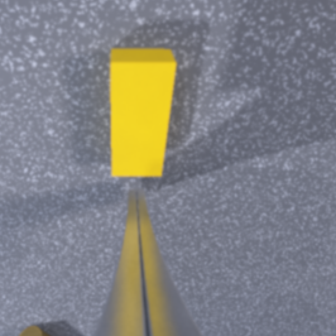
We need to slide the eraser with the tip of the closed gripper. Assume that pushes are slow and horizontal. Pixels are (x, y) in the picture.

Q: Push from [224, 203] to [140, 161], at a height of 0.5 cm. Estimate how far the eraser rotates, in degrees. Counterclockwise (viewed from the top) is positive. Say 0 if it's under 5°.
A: -21
